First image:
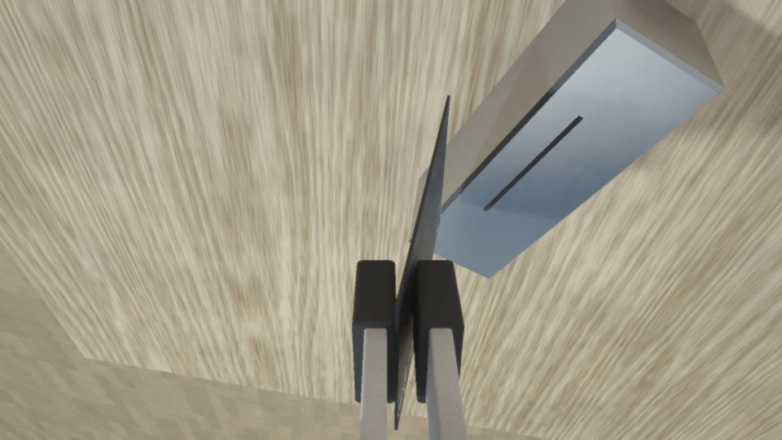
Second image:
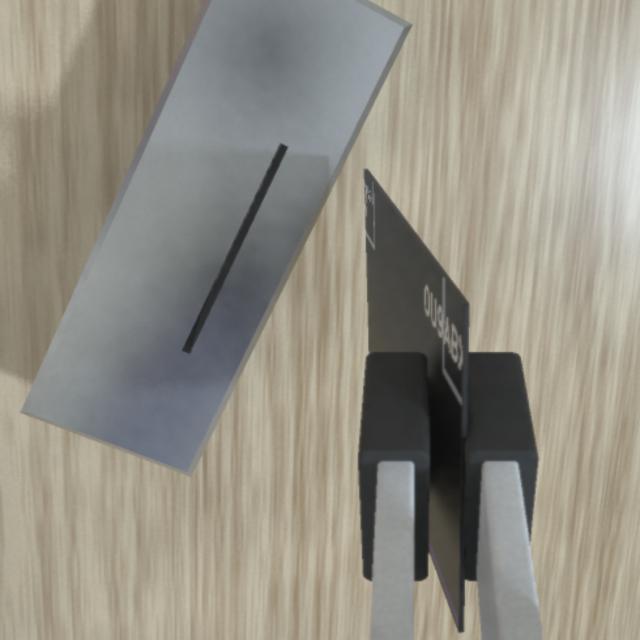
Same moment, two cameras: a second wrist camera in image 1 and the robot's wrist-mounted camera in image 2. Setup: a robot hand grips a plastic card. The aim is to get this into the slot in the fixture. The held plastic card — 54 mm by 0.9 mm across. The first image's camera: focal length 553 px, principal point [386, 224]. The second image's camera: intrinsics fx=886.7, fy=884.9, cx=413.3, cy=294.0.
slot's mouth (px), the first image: [528, 168]
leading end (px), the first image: [443, 163]
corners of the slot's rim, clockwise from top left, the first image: [482, 209], [578, 115], [583, 118], [487, 211]
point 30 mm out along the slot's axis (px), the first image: [529, 229]
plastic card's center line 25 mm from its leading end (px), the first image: [433, 210]
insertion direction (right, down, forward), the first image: [0.15, -0.73, 0.66]
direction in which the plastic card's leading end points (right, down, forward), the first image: [0.20, -0.67, 0.71]
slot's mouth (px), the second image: [233, 250]
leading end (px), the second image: [368, 283]
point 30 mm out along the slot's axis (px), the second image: [227, 282]
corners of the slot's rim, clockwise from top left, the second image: [279, 143], [288, 148], [190, 353], [182, 349]
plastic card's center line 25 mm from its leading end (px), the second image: [387, 323]
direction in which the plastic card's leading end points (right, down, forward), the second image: [-0.20, -0.34, 0.92]
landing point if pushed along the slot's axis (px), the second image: [364, 273]
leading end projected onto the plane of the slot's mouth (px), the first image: [445, 145]

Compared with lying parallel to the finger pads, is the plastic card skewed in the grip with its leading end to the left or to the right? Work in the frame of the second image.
left

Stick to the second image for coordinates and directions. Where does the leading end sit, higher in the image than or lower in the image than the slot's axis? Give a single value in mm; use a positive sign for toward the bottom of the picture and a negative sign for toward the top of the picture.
6.6

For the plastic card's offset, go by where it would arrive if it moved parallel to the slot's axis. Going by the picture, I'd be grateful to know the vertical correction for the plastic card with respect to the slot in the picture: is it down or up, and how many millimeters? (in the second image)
Up, 6.6 mm

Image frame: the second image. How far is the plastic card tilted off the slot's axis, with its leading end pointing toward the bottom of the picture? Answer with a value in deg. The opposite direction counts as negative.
-5

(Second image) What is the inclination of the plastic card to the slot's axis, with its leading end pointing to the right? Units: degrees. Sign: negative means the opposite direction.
-3

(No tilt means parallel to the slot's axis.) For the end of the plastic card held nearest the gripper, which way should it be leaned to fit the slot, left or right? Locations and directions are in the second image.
left

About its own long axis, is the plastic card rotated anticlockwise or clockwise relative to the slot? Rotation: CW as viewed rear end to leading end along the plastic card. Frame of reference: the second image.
anticlockwise

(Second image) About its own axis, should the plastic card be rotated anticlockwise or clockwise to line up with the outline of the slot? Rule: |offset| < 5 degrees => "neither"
clockwise

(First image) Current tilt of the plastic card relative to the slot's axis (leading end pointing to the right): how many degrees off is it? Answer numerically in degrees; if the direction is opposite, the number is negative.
3

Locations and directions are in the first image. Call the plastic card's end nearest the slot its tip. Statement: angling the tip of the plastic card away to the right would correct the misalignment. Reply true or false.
false
